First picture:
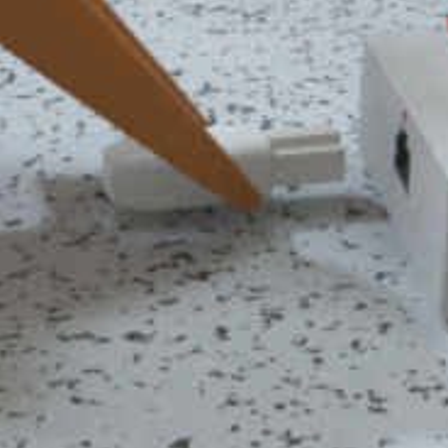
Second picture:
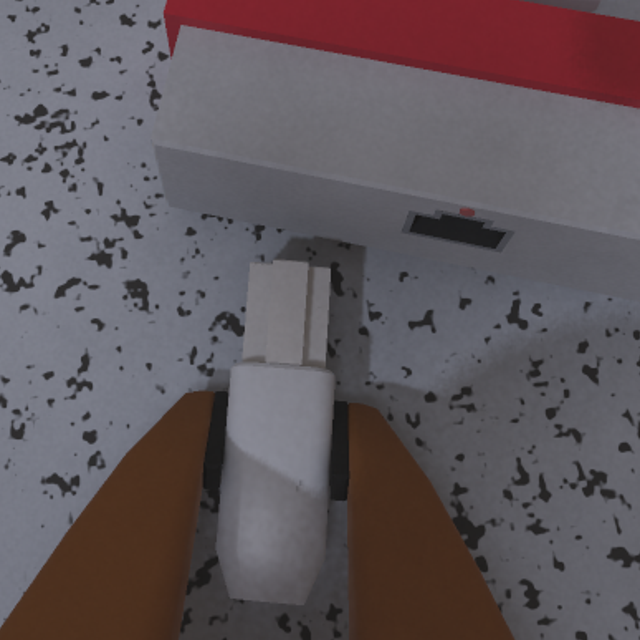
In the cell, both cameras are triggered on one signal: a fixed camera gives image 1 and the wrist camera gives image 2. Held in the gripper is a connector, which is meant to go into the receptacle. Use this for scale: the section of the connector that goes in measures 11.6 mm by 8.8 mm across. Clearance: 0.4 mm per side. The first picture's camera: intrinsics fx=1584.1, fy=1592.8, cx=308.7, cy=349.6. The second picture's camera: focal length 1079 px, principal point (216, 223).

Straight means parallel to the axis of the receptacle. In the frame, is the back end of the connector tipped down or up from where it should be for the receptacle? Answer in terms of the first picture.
down
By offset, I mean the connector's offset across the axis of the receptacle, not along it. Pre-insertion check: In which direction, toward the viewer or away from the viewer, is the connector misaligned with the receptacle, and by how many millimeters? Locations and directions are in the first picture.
Away from the viewer, 23.0 mm
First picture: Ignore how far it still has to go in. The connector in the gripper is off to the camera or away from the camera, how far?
Away from the camera, 23.0 mm.
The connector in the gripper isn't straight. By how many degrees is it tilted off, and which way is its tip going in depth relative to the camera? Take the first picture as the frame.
7°, tip away from the camera
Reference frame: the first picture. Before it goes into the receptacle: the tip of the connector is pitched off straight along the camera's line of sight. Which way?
Away from the lens
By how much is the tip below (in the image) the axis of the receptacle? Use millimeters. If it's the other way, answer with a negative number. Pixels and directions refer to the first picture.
-1.3
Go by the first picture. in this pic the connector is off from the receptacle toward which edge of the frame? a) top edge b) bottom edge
a
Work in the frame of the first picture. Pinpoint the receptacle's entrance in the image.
(402, 160)
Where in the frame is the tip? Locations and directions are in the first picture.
(336, 154)
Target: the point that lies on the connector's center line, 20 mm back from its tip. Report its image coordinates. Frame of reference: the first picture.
(238, 163)
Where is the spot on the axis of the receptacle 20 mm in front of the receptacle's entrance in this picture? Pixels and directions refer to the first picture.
(294, 162)
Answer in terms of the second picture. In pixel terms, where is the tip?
(290, 270)
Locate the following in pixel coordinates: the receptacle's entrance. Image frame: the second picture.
(456, 231)
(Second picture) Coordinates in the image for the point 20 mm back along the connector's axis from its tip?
(280, 407)
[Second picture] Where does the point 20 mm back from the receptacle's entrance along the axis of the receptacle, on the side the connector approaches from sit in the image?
(433, 370)
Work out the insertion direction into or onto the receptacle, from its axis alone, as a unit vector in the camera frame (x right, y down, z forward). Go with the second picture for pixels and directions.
[0.22, -0.92, 0.31]
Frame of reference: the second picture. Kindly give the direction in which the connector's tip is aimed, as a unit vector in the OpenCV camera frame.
[0.09, -0.95, 0.31]
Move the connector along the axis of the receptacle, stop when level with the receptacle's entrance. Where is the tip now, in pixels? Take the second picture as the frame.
(301, 218)
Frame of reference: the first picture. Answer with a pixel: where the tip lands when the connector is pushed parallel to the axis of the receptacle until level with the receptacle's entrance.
(377, 153)
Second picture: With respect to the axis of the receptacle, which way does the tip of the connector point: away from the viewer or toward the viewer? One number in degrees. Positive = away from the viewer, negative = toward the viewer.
-1
